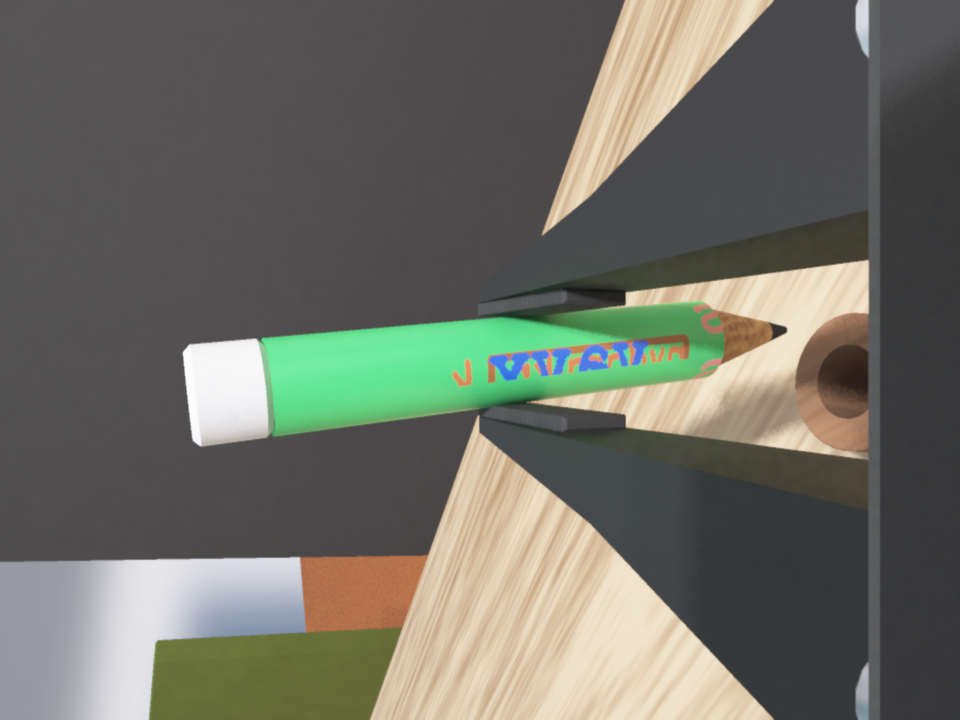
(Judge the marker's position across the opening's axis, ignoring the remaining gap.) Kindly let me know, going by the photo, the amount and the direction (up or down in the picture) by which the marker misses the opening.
Up, 9.2 mm
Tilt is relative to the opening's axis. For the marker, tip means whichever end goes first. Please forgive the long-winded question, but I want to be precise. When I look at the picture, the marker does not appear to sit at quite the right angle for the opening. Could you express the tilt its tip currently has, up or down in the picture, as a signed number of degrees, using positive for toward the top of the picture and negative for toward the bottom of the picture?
+11°
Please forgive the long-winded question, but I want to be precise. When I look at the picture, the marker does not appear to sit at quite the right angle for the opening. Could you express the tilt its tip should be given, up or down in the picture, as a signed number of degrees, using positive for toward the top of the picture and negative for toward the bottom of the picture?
-11°
